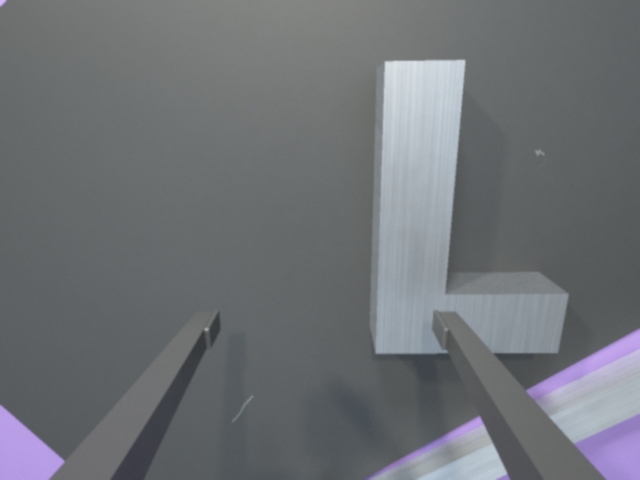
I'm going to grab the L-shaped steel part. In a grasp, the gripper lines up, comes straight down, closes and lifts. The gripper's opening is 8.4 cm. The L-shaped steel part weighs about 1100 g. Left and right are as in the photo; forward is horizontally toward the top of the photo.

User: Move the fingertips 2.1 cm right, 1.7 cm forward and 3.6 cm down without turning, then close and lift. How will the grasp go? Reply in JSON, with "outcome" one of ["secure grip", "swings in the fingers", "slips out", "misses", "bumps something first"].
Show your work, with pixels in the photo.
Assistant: Open fingertips: (281, 250) and (460, 250)
Their height above the table: 1.0 cm
Way in: clear.
The fingers overlap it by 1.6 cm from their tips.
Width at the pads: 2.9 cm
Once gripped, the pads press on it head-on.
Weight: about 1100 g
Center of mass: (435, 246), 1.3 cm horizontally from the middle of where it's gripped
The pads can hold that.
Answer: {"outcome": "secure grip"}

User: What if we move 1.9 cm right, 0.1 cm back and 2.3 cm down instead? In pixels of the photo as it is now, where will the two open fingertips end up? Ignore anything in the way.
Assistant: (274, 297) and (461, 297)

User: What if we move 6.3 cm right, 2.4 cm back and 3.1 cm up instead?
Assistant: (388, 427) and (637, 428)

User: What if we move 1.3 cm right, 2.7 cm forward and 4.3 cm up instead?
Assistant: (223, 308) and (529, 308)
